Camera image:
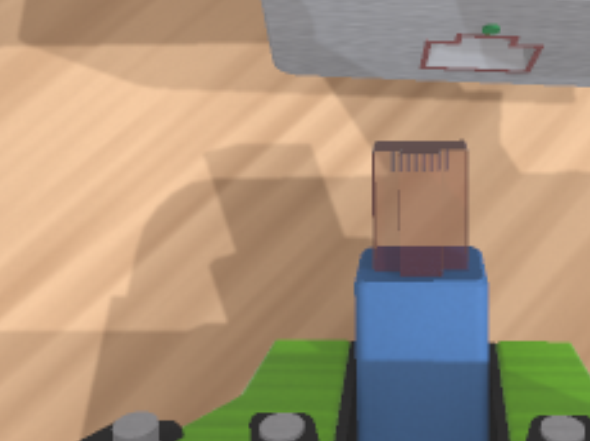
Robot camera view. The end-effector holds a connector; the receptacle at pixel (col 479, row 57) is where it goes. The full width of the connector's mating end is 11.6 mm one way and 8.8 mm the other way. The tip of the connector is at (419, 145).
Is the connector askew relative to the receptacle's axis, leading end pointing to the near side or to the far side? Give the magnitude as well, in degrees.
28° to the near side
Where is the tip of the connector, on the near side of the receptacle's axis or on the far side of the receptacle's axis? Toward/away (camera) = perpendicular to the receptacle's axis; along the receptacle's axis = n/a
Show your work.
Leading end at (419, 145), receptacle at (479, 57)
Gap along the axis ≈ 9.0 mm
Pushed straight in, it lands at (420, 77)
Its miss has a component of 20.2 px to the far side
Scale that way ≈ 3.0 px/mm
Offset = 20.2 / 3.0 = 6.7 mm
Answer: Far side
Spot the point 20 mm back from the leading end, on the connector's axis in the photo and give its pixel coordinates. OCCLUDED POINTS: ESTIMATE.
(421, 301)
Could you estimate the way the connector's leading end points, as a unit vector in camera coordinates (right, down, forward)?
[-0.01, -0.99, -0.12]
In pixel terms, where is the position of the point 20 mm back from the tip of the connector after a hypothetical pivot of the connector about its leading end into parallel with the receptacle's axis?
(417, 311)
